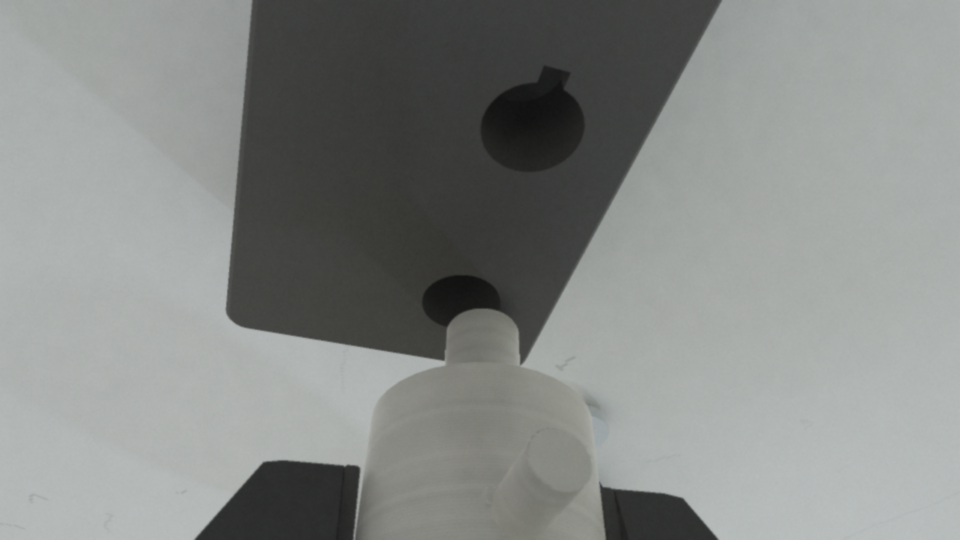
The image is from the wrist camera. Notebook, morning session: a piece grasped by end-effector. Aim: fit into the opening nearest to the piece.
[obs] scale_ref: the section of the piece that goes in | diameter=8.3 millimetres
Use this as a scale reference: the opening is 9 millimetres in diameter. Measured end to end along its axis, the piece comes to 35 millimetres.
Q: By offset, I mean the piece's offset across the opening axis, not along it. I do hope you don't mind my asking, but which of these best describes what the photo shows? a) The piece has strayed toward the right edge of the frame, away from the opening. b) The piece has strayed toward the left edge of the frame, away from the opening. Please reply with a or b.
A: a
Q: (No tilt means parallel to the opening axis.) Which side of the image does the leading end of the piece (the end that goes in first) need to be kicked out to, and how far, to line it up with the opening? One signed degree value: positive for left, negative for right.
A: 3°
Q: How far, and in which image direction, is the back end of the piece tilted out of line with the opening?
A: 3° to the left
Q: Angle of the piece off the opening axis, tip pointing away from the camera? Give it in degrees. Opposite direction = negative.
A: -1
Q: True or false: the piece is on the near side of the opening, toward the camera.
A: False
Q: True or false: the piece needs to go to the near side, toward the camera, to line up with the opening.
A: True
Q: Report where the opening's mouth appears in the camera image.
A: (461, 302)
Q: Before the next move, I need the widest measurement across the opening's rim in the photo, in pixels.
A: 78 px
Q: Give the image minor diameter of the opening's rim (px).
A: 54 px
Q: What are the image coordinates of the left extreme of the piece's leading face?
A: (448, 331)
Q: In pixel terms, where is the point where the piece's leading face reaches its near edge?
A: (482, 308)
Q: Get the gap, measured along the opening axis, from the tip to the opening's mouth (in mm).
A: 1.4 mm
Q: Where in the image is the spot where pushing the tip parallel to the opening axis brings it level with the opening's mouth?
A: (482, 322)
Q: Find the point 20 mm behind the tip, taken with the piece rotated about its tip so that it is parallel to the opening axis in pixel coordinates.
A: (489, 488)
